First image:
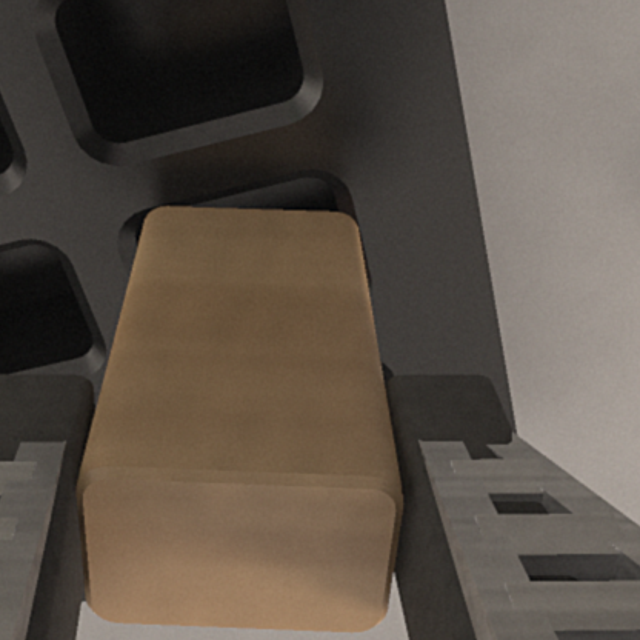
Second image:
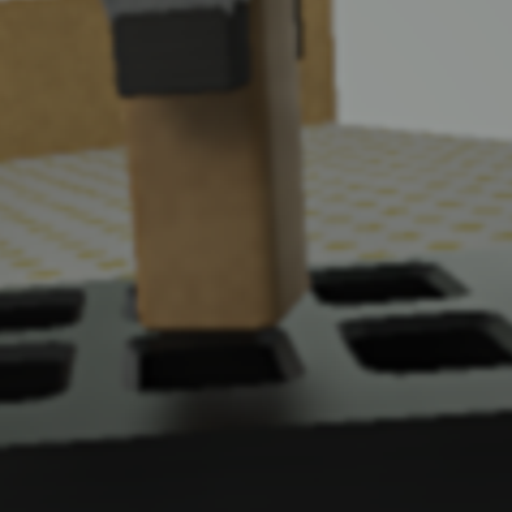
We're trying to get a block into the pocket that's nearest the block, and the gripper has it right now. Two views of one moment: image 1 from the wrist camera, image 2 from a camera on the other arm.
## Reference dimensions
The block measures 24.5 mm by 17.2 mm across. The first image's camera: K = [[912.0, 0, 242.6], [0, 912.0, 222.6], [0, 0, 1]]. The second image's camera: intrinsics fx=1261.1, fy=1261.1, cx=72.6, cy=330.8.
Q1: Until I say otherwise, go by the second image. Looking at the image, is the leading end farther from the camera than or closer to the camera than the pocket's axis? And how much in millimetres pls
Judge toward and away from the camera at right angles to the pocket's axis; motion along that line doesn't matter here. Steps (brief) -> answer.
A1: The second image: leading end at (228, 310), pocket at (208, 356)
The first image: leading end at (249, 271), pocket at (246, 266)
Let g be the gap along the axis, d the offset away from the second image's camera, and s the offset to the right in the second image
s ≈ 2.9 mm
In the second image it looks 5.5 mm out along the axis: 0.97 g + 0.26 d = 5.5
In the first image it looks 0.4 mm across the axis (right is positive): -0.98 d - 0.2 s = 0.4
Solving: g = 5.9 mm, d = -1.0 mm
So: 1.0 mm closer
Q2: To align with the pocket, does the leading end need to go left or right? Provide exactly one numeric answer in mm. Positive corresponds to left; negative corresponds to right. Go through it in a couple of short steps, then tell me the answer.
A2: Leading end at (228, 310), pocket at (208, 356)
Gap along the axis ≈ 6.0 mm
Pushed straight in, it lands at (231, 357)
Its miss has a component of 22.8 px right
Scale that way ≈ 7.95 px/mm
Offset = 22.8 / 7.95 = 2.9 mm
So: 2.9
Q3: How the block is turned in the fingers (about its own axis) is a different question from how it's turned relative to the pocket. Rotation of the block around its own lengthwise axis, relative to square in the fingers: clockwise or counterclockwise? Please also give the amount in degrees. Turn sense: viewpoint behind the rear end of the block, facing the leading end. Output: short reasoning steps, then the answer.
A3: Across its leading end, its midline runs from (167, 312) to (291, 309)
Square in the fingers, that would run from (167, 312) to (291, 309)
So it's rolled about 0°
So: 0 deg
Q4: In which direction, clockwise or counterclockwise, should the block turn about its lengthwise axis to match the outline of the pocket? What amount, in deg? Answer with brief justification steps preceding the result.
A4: Across its leading end, its midline runs from (167, 312) to (291, 309)
Matched to the pocket, that would run from (164, 315) to (292, 306)
So it's rolled about 16° clockwise
So: 16 deg counterclockwise
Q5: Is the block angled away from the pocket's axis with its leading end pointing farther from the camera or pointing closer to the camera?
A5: Closer
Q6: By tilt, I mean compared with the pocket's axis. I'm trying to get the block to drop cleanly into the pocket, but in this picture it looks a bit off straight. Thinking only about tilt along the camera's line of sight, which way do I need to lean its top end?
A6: Toward the camera
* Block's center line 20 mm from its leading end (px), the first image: (245, 377)
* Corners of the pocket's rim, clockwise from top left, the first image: (126, 228), (330, 178), (361, 302), (170, 346)
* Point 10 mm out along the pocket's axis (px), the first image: (247, 311)
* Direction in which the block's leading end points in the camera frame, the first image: [0.03, -0.48, 0.88]
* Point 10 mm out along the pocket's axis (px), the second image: (203, 279)
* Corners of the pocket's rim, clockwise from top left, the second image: (136, 337), (270, 327), (292, 378), (136, 390)
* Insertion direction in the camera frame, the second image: [0.09, 0.97, 0.23]
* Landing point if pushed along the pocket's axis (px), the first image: (249, 245)
